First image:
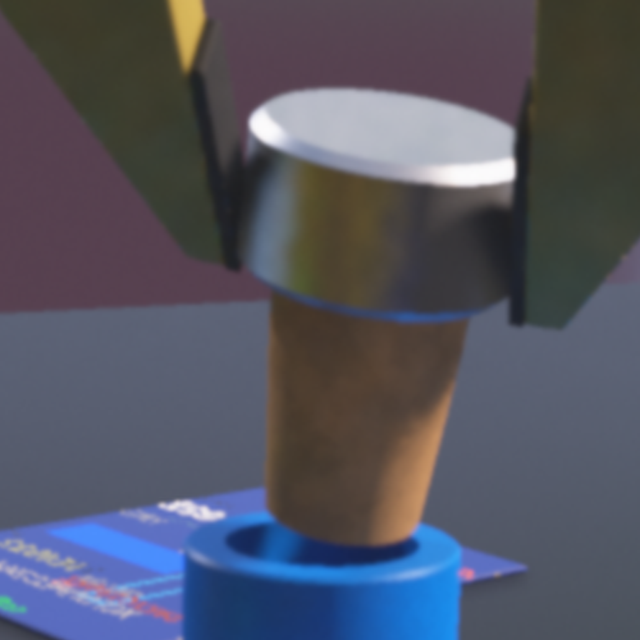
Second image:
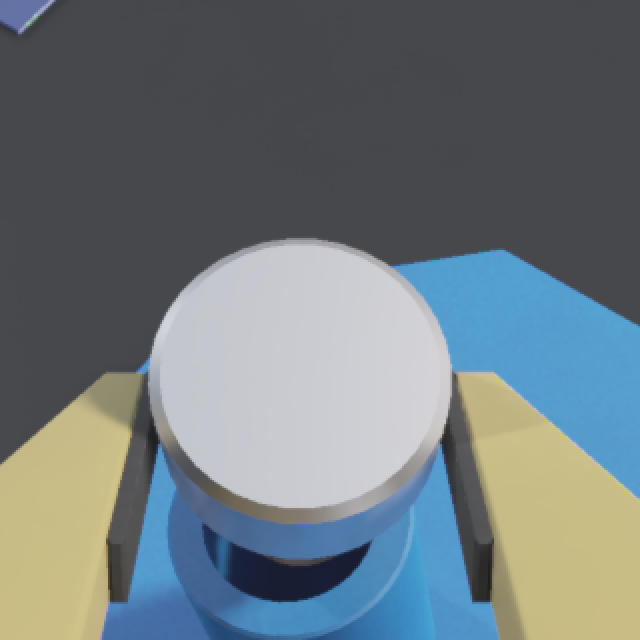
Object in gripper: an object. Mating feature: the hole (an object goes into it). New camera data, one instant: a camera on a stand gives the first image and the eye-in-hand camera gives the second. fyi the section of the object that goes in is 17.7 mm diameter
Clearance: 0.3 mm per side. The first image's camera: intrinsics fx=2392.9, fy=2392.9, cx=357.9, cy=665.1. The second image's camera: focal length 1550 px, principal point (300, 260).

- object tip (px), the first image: (341, 511)
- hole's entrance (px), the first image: (322, 542)
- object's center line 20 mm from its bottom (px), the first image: (370, 308)
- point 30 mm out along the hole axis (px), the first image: (331, 216)
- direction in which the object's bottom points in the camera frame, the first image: [-0.13, 0.88, 0.46]
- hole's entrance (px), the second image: (289, 518)
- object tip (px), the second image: (300, 495)
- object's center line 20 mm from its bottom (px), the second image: (300, 434)
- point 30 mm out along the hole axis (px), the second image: (242, 378)
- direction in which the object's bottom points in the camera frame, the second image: [0.00, 0.41, 0.91]
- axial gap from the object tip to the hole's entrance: 2.8 mm
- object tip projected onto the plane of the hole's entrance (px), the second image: (303, 506)
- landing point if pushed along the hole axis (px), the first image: (340, 540)

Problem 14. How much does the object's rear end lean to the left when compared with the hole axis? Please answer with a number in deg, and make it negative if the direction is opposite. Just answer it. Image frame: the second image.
-5

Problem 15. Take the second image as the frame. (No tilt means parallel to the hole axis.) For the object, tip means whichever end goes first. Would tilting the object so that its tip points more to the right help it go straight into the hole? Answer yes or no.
yes

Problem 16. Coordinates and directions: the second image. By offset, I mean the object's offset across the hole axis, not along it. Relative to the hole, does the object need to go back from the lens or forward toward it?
Forward toward the lens, 0.7 mm.

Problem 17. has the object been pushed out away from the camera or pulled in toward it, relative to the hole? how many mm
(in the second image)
pushed out away from the camera, 0.7 mm

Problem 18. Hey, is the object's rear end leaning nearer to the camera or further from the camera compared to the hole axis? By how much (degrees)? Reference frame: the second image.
11° nearer

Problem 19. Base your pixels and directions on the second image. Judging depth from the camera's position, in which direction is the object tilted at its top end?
Toward the camera's position

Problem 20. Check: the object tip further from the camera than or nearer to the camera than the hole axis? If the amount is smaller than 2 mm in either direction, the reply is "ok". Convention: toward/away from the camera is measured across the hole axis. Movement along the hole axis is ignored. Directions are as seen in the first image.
ok

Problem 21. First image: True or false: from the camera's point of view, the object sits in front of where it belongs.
False

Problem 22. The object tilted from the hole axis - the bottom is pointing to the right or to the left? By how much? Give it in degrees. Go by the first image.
6° left

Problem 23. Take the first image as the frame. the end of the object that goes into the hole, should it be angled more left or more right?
right

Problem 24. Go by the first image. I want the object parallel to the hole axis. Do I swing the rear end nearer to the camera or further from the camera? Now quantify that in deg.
10° further
